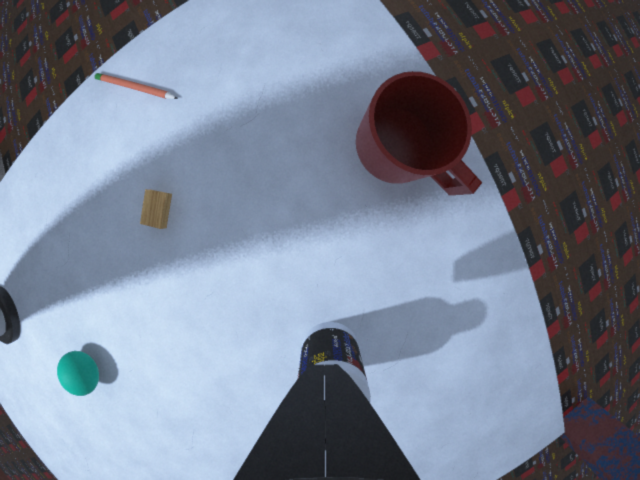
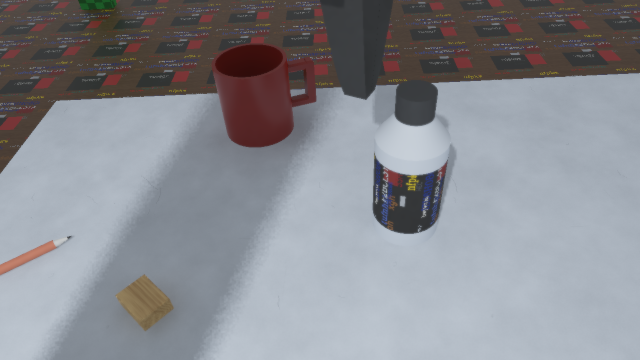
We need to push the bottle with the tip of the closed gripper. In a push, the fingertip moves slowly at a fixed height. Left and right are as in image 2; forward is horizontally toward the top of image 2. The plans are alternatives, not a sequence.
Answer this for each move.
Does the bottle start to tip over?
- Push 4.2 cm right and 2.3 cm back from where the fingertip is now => Yes.
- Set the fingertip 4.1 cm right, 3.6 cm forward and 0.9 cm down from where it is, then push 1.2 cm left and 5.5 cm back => Yes.
